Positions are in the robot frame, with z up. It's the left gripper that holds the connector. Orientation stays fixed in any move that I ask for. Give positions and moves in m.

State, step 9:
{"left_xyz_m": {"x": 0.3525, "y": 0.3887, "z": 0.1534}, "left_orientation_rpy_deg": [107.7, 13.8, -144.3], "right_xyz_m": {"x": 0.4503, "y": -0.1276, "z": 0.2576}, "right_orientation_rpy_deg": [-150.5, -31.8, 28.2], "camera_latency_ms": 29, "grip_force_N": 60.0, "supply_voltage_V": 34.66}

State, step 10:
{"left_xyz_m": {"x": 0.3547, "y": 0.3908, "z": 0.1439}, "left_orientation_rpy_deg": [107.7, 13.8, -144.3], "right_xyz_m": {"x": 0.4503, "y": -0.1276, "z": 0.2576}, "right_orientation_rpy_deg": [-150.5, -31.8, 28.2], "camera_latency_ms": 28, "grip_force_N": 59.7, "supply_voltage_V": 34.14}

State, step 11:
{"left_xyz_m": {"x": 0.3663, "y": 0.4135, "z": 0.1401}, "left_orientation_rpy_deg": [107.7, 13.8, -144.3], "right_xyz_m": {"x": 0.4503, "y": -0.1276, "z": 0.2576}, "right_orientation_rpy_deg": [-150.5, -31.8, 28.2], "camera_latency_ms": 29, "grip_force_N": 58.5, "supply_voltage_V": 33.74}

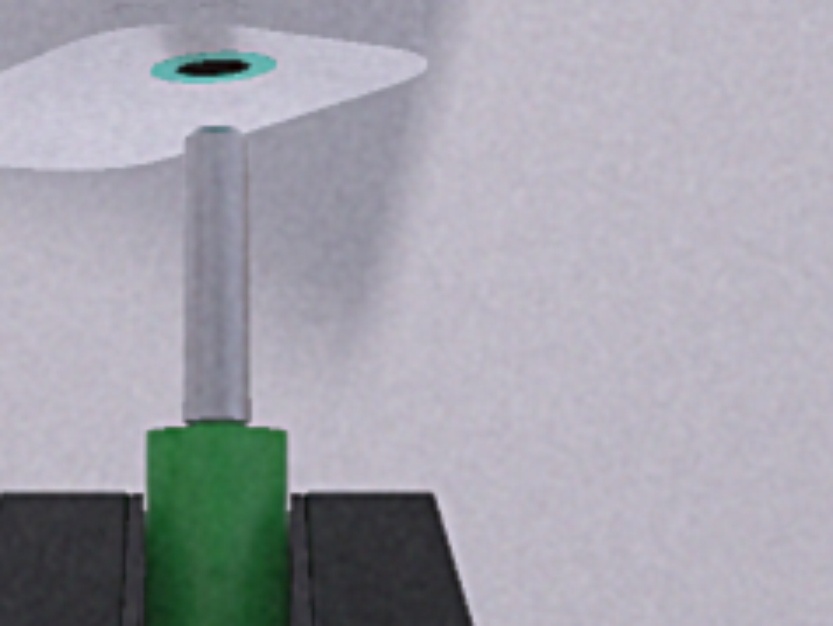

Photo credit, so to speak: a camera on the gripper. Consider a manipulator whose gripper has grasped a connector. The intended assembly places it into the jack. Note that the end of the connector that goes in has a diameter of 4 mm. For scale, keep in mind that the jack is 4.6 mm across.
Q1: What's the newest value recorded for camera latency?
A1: 29 ms
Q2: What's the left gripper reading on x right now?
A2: 0.3663 m
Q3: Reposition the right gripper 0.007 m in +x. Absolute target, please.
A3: {"x": 0.4573, "y": -0.1276, "z": 0.2576}
